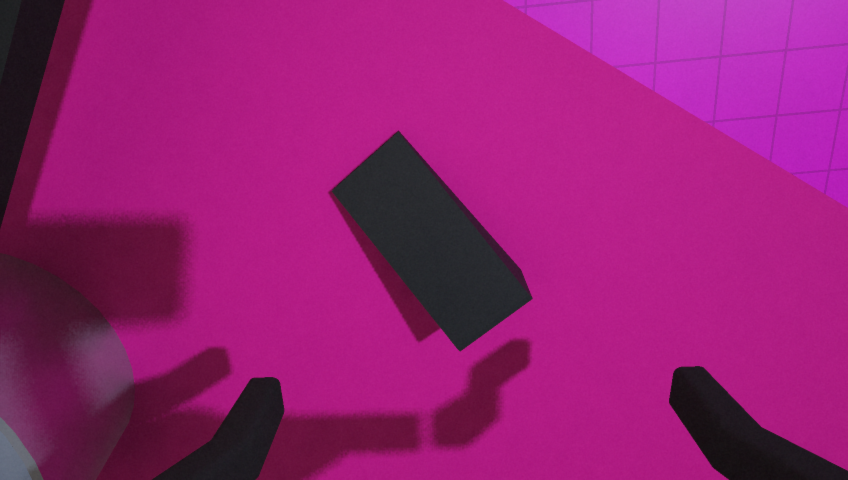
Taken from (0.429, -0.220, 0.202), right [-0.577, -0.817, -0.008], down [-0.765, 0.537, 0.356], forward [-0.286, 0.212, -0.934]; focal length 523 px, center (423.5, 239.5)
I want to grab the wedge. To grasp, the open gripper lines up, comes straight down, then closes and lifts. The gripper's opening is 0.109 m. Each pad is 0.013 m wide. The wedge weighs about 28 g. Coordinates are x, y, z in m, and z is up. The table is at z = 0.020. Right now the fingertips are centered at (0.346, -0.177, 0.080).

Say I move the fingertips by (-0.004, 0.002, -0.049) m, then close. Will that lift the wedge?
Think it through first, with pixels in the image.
Open fingertips: (321, 322) and (614, 314)
Their height above the table: 0.011 m
Way in: clear.
The fingers overlap it by 0.013 m from their tips.
They meet a corner or a slope.
That's too steep for friction to hold.
Answer: No
